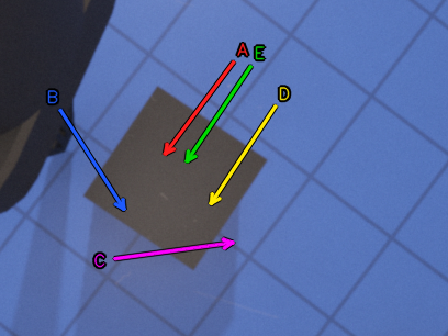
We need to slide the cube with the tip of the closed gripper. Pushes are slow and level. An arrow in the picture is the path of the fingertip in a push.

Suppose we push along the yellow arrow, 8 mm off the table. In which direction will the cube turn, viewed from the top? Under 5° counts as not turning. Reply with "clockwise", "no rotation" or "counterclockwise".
clockwise
